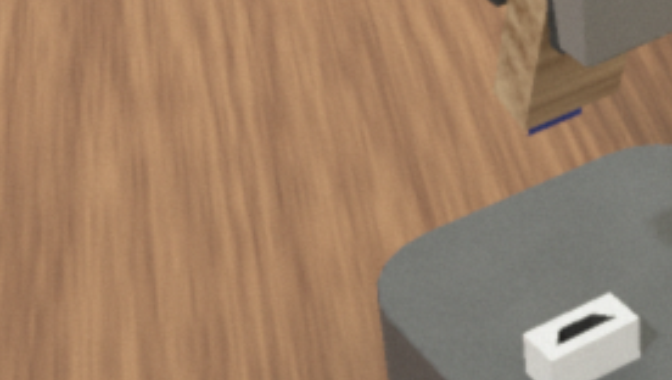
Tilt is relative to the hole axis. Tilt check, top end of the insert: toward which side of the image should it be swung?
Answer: Left
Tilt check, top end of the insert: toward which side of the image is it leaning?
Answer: Right
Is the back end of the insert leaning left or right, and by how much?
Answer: Right, 10°
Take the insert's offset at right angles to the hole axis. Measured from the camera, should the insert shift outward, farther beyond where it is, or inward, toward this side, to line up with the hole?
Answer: Inward
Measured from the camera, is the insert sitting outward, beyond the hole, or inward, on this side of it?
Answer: Outward
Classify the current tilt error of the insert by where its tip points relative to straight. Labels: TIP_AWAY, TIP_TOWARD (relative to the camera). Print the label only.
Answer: TIP_AWAY
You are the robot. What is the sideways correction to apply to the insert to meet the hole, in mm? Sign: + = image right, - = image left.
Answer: +2.2 mm
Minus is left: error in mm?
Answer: -2.2 mm
